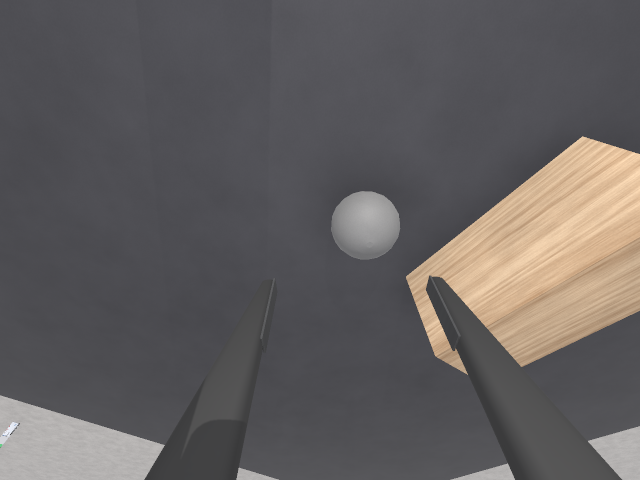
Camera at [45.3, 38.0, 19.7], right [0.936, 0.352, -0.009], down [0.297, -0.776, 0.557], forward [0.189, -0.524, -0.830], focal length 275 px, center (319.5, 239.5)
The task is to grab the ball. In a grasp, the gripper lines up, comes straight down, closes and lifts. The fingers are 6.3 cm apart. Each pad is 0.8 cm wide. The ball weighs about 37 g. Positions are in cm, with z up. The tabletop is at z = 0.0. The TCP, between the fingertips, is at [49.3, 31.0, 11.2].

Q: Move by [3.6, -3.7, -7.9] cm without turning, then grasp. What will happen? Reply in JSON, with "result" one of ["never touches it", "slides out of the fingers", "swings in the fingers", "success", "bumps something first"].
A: {"result": "slides out of the fingers"}

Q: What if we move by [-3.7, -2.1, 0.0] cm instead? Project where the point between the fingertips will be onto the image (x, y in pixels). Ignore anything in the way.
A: [254, 294]

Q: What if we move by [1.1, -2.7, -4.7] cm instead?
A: [342, 266]
